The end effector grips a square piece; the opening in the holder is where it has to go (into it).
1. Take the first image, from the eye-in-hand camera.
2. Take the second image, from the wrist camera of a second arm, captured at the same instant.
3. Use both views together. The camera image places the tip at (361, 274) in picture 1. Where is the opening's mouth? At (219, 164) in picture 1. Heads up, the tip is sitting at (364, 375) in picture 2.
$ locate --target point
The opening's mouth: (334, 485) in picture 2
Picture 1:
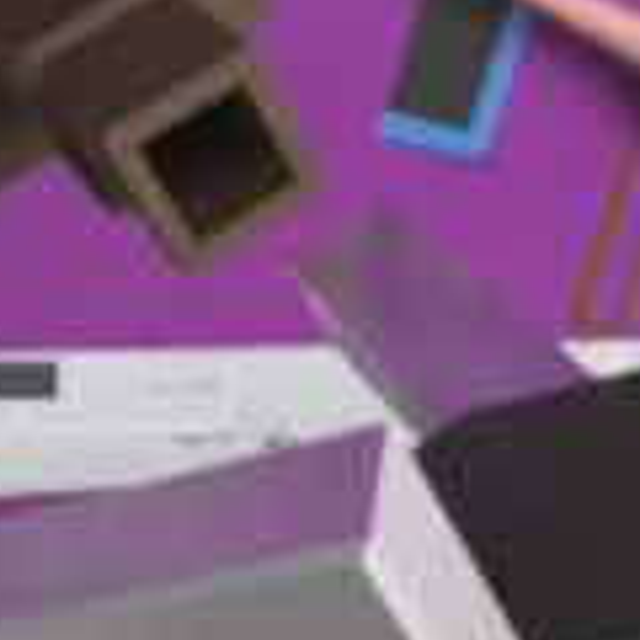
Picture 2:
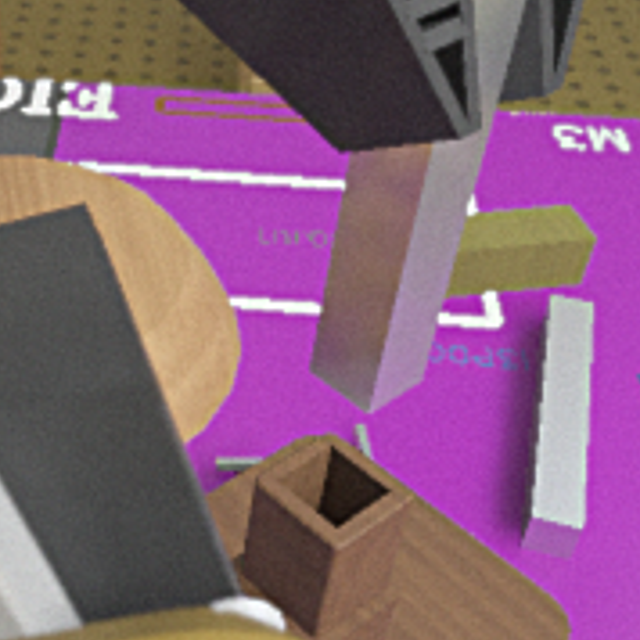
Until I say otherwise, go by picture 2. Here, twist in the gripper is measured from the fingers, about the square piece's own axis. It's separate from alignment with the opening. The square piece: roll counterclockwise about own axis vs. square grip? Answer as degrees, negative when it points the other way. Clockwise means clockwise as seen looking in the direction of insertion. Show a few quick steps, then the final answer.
Across its tip, its midline runs from (335, 355) to (395, 397)
Square in the fingers, that would run from (335, 355) to (395, 397)
So it's rolled about 0°
Answer: 0
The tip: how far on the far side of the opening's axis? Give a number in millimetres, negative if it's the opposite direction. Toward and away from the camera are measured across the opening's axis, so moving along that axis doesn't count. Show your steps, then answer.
Picture 2: tip at (364, 375), opening at (334, 485)
Picture 1: tip at (361, 274), opening at (219, 164)
Let g be the gap along the axis, d the offset away from picture 2's camera, and s the offset to the right in picture 2
s ≈ 0.7 mm
In picture 2 it looks 14.5 mm out along the axis: 0.69 g + 0.72 d = 14.5
In picture 1 it looks 14.1 mm out along the axis: 0.45 g - 0.84 d - 0.3 s = 14.1
Solving: g = 24.9 mm, d = -3.7 mm
Answer: -3.7
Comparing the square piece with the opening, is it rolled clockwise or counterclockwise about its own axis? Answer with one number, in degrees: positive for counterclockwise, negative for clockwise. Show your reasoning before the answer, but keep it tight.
Across its tip, its midline runs from (335, 355) to (395, 397)
Matched to the opening, that would run from (335, 355) to (395, 397)
So it's rolled about 0°
Answer: 0
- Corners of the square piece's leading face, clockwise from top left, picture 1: (283, 260), (386, 194), (434, 288), (337, 352)
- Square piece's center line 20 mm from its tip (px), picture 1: (465, 375)
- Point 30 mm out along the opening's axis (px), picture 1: (345, 290)
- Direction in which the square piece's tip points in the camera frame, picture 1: [-0.50, -0.49, 0.71]
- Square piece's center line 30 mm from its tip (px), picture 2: (410, 179)
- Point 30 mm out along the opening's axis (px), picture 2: (370, 326)
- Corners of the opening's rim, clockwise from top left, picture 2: (276, 480), (331, 445), (391, 491), (336, 529)
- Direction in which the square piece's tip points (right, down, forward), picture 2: [0.00, 0.76, 0.65]
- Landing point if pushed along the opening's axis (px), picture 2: (334, 505)
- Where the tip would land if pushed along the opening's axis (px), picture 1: (257, 173)
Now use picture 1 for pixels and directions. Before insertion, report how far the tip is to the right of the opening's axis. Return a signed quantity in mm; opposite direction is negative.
3.4
